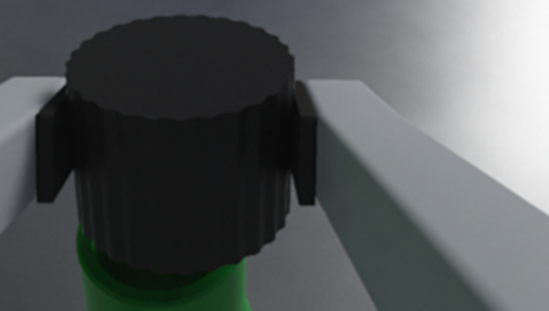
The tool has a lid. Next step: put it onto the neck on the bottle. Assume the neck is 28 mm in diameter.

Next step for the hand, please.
Tilt the lid's rear end 13 degrees nearer to the camera, pivoting on its leading end. Shift the lid 4 mm to the left and 2 mm further from the camera. Then push it straight on.

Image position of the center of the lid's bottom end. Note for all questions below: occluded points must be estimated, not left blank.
(184, 201)

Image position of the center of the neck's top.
(161, 229)

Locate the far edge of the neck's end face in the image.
(159, 168)

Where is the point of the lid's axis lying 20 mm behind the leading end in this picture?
(181, 89)

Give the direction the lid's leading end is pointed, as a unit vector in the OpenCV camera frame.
[0.00, 0.92, 0.39]

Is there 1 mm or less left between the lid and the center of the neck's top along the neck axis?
no

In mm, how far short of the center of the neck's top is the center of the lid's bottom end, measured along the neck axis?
9 mm

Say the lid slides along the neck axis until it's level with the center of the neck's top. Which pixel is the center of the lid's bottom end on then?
(186, 236)

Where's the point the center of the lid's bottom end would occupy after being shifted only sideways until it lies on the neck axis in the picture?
(159, 194)
